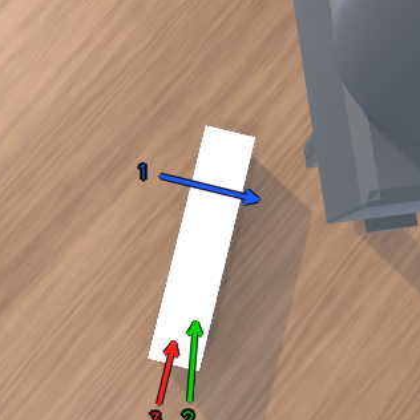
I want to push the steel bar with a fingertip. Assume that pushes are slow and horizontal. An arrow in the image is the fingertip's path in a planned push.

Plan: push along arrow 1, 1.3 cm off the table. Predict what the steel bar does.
It slides, and turns clockwise by about 35° (seen from above).
